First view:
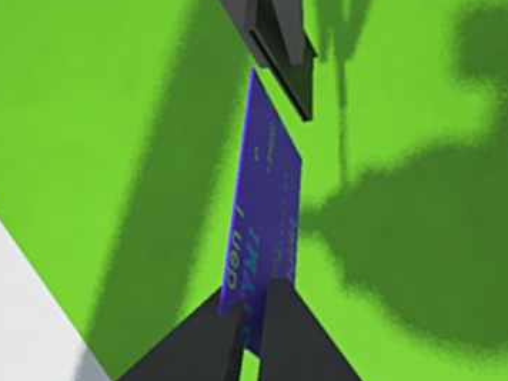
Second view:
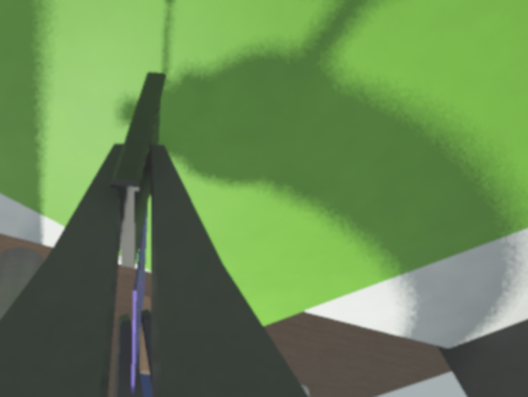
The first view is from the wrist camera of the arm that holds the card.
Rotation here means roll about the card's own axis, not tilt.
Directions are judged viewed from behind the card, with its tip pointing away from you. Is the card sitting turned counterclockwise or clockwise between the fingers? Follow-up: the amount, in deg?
counterclockwise, 19°
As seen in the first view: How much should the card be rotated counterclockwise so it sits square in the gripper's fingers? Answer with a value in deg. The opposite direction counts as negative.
-19
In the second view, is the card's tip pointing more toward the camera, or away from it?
toward
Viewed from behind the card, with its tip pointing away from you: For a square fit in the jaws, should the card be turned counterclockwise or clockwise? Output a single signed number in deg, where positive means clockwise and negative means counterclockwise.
19
